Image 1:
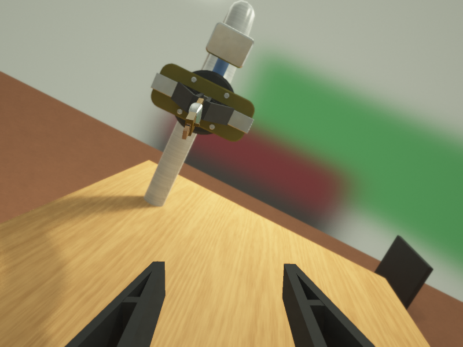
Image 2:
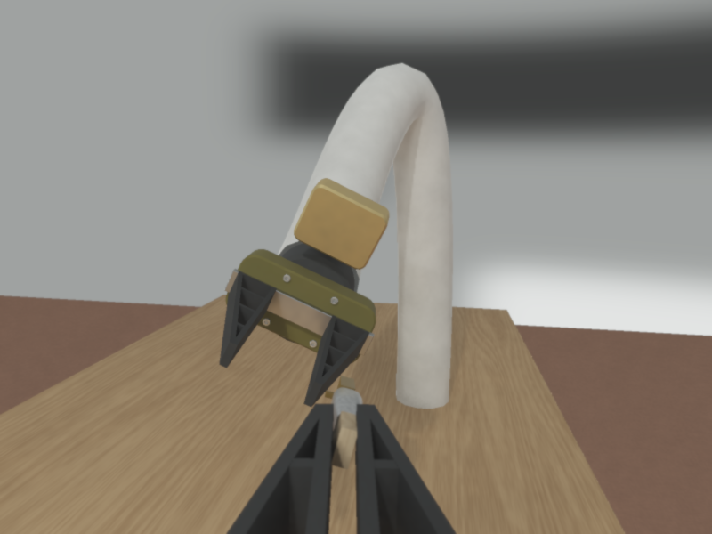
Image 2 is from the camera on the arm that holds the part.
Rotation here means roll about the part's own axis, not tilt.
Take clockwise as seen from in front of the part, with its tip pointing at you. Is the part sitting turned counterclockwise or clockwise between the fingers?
Counterclockwise
